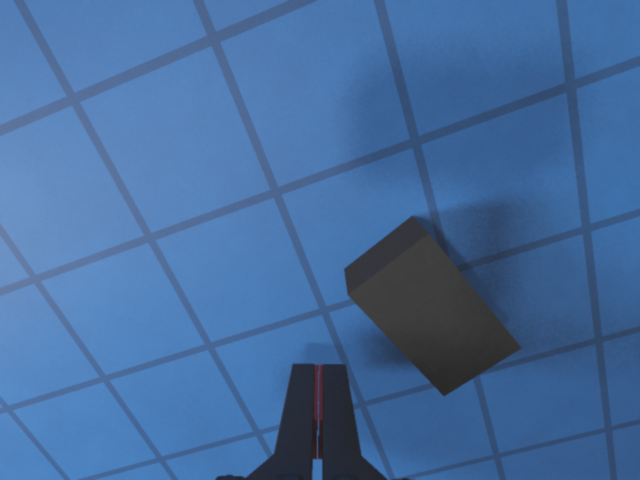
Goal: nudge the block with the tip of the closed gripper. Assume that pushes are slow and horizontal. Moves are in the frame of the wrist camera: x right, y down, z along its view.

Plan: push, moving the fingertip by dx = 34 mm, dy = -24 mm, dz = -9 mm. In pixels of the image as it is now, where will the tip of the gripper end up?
(413, 325)

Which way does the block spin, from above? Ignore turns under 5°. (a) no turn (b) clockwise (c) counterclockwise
a

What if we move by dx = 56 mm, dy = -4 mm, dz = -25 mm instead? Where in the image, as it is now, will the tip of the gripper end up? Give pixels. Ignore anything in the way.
(499, 403)

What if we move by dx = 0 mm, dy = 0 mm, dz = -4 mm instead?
(318, 386)

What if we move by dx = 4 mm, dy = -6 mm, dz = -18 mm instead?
(332, 385)
